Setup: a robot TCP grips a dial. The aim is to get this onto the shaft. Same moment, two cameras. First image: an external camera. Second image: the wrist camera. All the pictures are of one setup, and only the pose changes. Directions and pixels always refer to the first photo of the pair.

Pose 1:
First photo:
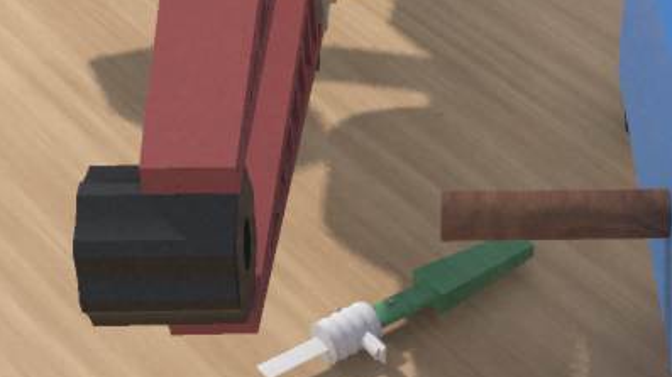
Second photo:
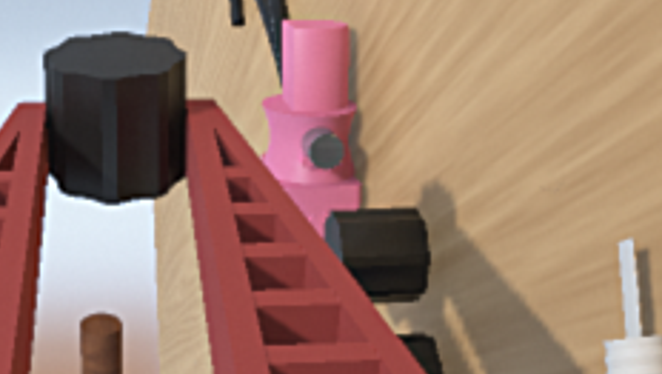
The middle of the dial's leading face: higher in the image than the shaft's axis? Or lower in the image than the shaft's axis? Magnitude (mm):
lower, 3.5 mm

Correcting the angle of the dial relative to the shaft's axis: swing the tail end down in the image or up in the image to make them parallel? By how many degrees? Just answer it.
0°
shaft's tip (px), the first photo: (441, 216)

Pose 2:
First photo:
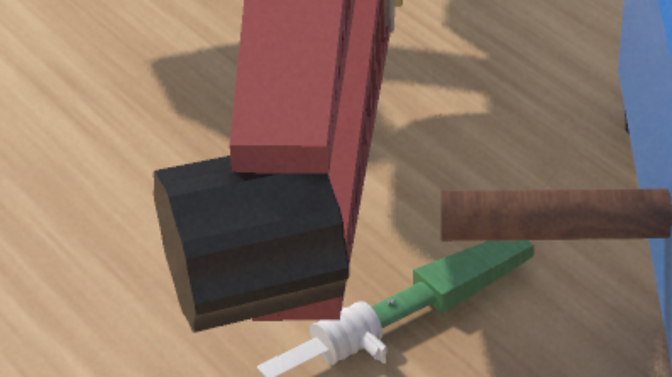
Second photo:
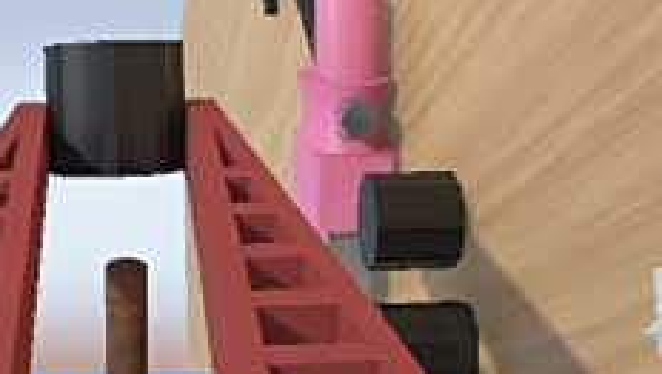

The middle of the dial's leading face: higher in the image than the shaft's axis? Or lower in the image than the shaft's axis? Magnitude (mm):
lower, 0.2 mm

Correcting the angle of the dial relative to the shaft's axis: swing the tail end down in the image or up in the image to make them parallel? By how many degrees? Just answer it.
up, 12°
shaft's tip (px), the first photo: (441, 216)

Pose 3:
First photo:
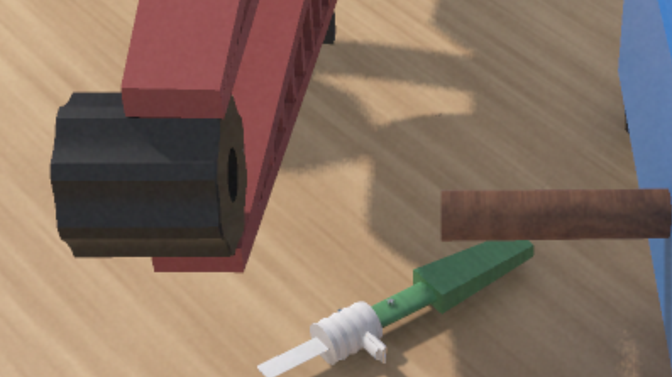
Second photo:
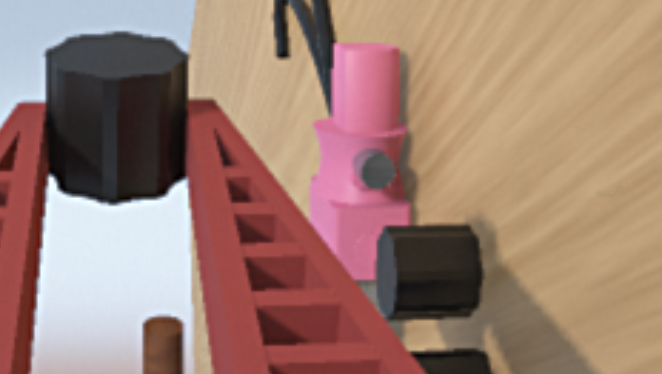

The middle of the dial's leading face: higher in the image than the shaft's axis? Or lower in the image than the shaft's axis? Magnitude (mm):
higher, 5.7 mm

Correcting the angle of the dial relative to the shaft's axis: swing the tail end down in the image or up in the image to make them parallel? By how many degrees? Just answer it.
0°
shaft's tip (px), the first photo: (441, 216)

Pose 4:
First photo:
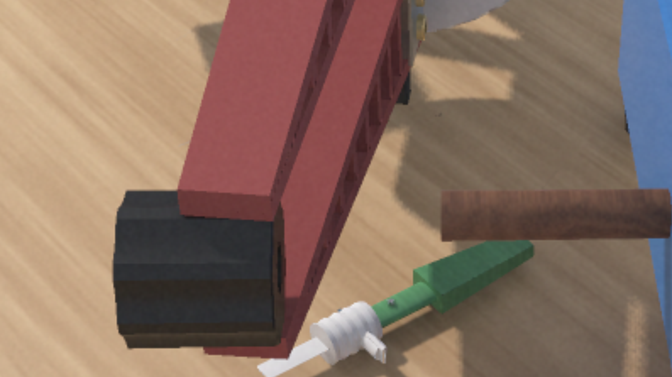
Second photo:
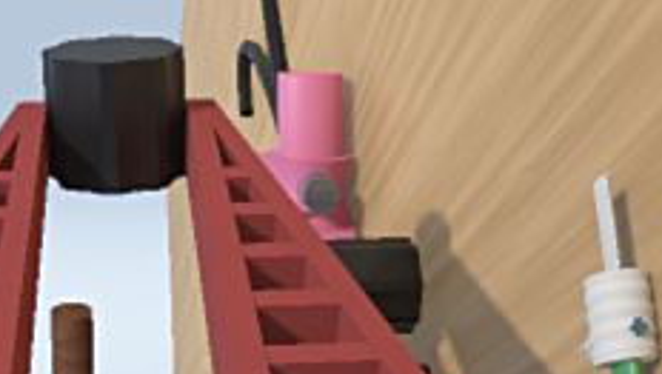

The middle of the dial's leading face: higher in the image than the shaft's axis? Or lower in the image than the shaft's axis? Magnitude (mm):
lower, 6.8 mm

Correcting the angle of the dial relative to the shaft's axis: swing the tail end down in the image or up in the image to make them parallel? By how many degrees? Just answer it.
0°
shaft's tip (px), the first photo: (441, 216)
